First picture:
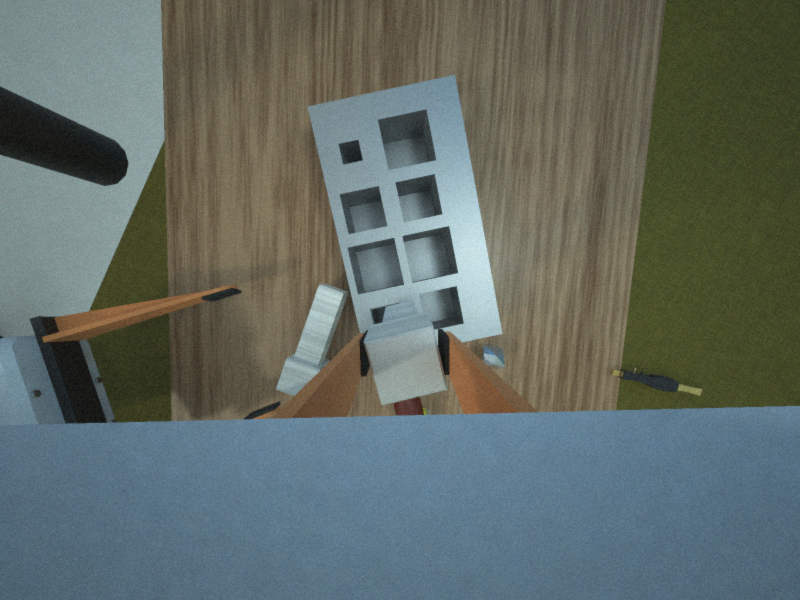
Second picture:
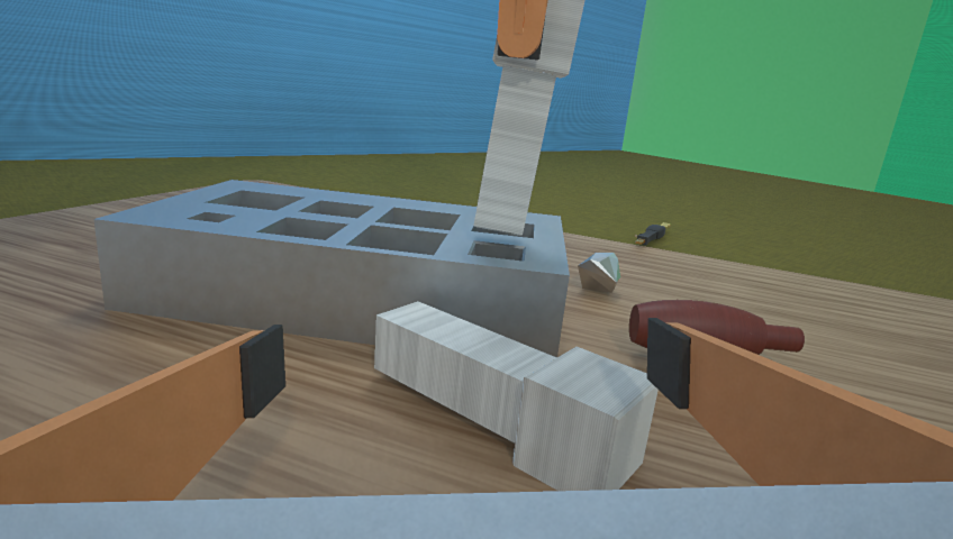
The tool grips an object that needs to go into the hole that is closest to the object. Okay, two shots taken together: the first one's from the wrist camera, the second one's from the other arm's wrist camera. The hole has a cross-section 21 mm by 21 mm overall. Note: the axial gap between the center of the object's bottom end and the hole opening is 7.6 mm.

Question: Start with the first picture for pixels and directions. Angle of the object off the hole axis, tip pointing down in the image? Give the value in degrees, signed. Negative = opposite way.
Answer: -5

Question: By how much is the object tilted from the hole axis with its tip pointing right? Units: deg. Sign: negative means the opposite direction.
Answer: -1

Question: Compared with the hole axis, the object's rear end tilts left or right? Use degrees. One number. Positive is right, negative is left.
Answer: 1

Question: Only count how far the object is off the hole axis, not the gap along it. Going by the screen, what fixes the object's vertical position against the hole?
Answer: Bring it lower

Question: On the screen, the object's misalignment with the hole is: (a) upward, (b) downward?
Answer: (a) upward

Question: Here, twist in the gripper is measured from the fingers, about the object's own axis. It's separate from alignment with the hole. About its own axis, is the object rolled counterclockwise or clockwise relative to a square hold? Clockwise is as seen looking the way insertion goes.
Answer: counterclockwise
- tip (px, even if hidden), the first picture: (403, 316)
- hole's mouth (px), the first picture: (387, 320)
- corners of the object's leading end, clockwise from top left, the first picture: (386, 307), (412, 300), (418, 325), (393, 332)
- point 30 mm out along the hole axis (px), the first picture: (385, 327)
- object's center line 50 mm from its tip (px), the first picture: (404, 336)
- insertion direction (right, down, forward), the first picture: [-0.02, -0.09, 1.00]
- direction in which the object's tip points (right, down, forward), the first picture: [-0.04, -0.18, 0.98]
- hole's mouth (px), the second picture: (497, 250)
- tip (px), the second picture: (498, 226)
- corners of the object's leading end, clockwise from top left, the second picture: (478, 217), (520, 225), (520, 235), (475, 226)
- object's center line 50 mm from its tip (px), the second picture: (521, 108)
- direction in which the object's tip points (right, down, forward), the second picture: [-0.18, 0.93, 0.31]
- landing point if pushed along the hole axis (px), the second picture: (496, 242)
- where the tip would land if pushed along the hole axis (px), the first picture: (403, 315)

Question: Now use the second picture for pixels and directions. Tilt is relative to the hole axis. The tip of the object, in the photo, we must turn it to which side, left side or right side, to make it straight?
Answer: right

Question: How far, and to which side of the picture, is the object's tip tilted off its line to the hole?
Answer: 5° to the left

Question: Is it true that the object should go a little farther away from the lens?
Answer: No

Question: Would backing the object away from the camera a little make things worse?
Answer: Yes
